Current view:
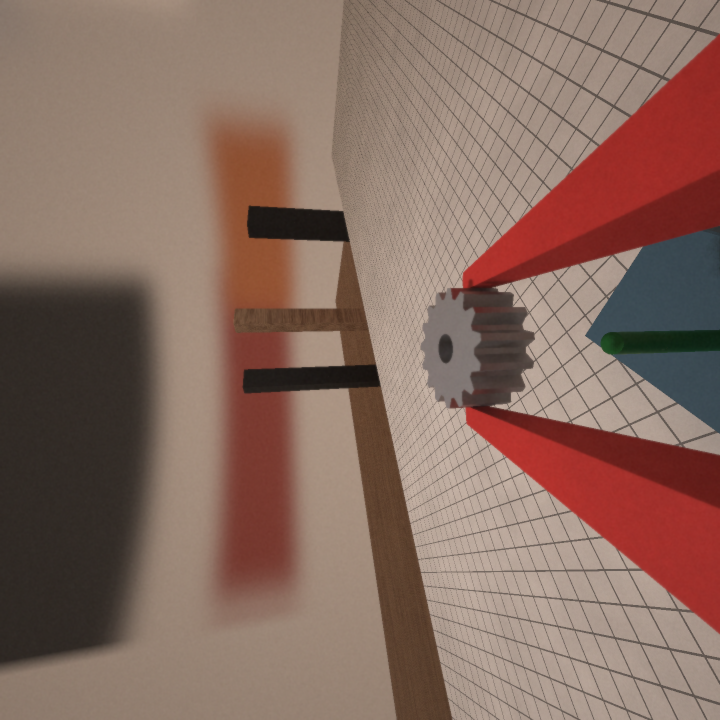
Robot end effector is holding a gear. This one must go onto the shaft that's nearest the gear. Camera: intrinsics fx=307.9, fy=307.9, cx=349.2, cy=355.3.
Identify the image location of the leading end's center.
[490, 347]

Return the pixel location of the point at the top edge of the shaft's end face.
[611, 331]

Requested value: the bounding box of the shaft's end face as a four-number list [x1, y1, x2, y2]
[600, 331, 623, 354]

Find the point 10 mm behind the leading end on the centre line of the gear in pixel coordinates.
[459, 348]

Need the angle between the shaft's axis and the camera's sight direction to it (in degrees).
39

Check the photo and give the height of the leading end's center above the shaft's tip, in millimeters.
44

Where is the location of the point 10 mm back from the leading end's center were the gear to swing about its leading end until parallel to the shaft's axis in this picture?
[459, 348]

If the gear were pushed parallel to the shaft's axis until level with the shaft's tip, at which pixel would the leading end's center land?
[611, 343]

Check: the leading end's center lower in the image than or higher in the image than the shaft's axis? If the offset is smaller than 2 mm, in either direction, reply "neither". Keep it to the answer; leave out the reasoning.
neither

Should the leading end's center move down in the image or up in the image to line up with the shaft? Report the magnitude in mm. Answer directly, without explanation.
0 mm
